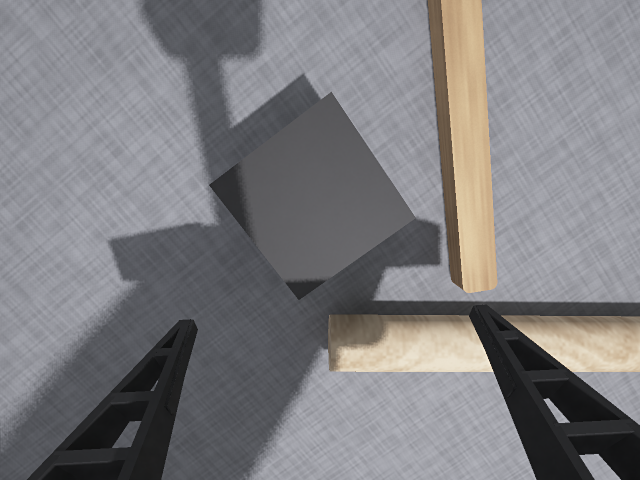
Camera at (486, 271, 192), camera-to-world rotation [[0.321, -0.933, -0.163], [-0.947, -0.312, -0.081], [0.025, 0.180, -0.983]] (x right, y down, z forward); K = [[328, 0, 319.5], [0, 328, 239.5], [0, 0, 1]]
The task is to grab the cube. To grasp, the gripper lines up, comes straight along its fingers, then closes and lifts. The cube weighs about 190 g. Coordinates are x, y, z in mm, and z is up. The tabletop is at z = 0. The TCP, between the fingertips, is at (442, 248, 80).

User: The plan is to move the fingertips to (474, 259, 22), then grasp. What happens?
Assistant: It's held firmly, and lifts cleanly.
